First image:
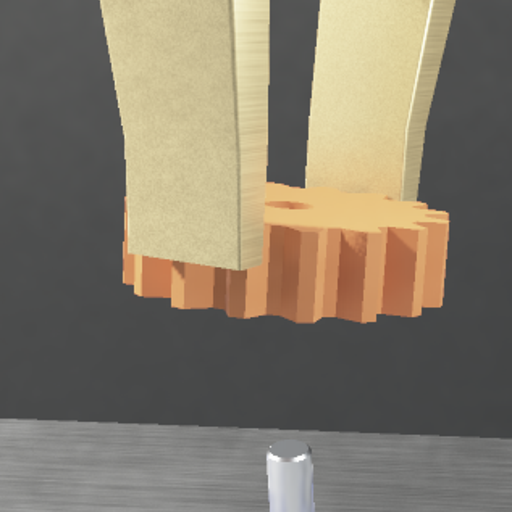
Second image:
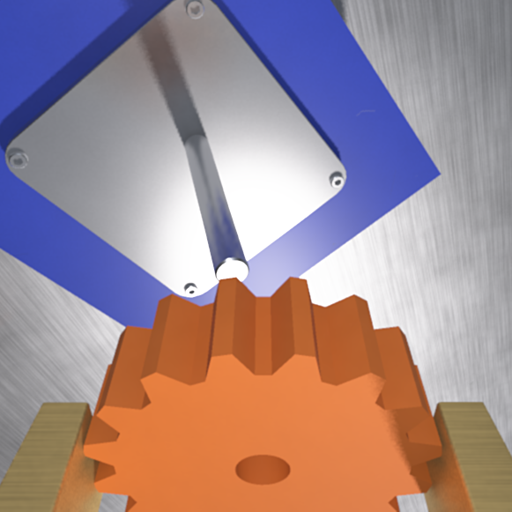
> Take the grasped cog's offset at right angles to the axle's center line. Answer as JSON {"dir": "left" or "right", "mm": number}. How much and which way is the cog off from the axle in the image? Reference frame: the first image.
{"dir": "right", "mm": 0.6}
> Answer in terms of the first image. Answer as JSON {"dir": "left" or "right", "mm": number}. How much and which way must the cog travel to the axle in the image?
{"dir": "left", "mm": 0.6}
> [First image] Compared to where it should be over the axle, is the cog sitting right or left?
right
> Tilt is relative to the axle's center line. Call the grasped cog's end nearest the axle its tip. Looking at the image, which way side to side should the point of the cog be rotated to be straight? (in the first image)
Right
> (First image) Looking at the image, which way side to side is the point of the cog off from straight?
Left
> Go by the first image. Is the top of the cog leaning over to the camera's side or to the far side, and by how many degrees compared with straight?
To the far side, 12.2 degrees.
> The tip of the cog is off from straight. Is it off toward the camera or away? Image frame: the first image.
toward
